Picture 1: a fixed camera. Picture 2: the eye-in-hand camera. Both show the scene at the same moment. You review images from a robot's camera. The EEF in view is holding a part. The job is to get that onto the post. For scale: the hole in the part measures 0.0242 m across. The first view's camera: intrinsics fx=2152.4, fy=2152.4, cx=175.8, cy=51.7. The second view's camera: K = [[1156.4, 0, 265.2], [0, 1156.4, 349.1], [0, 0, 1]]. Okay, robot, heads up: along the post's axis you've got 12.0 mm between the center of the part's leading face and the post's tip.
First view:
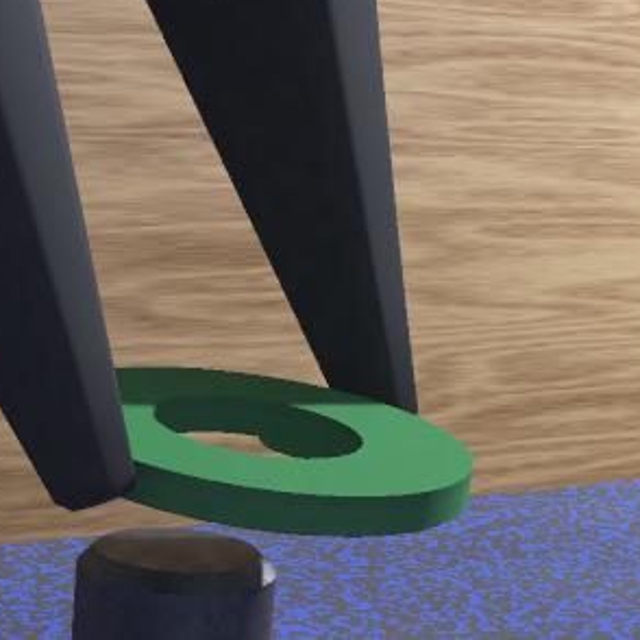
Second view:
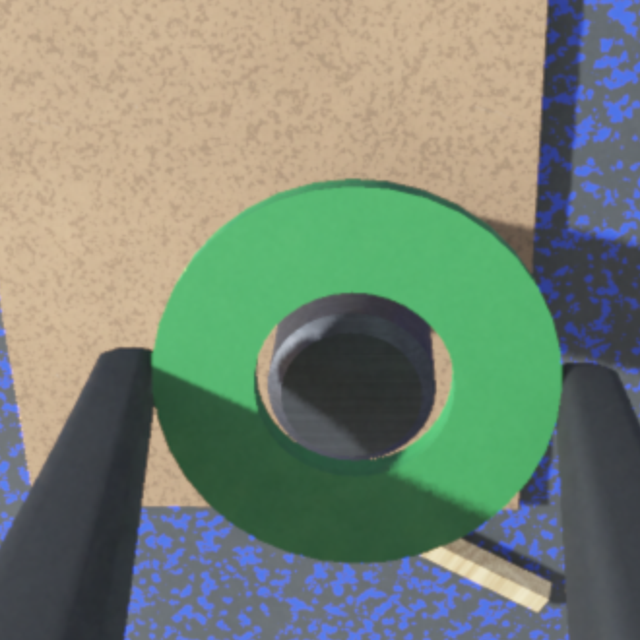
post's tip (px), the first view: [177, 549]
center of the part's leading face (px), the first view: [251, 463]
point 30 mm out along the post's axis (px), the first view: [193, 293]
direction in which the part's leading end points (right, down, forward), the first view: [-0.14, 0.99, 0.09]
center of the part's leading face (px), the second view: [353, 373]
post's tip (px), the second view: [351, 396]
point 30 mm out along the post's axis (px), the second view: [345, 524]
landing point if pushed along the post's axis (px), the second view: [355, 330]
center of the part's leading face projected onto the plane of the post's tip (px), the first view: [245, 568]
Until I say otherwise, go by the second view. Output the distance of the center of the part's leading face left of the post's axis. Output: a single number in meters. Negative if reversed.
-0.0002
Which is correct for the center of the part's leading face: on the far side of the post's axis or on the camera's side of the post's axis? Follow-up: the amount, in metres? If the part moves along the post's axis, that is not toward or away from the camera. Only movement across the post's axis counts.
0.0100 m to the camera's side
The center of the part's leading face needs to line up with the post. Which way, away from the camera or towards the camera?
away
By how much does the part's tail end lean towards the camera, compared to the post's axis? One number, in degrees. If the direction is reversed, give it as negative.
+5
